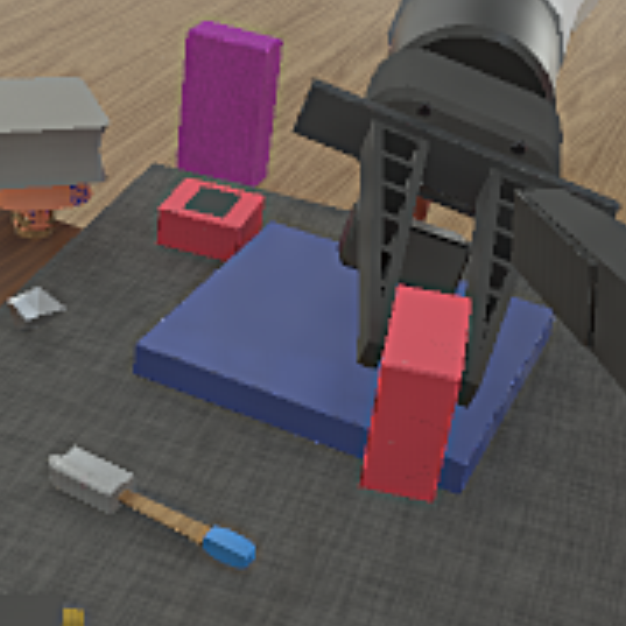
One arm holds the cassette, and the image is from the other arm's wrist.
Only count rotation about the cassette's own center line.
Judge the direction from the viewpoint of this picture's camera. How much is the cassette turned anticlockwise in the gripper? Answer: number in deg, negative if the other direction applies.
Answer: 14
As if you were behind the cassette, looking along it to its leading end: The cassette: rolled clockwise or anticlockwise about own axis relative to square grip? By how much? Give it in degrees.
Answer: Clockwise, 14°
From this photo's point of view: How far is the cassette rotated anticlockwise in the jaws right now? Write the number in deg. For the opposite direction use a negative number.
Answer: 14
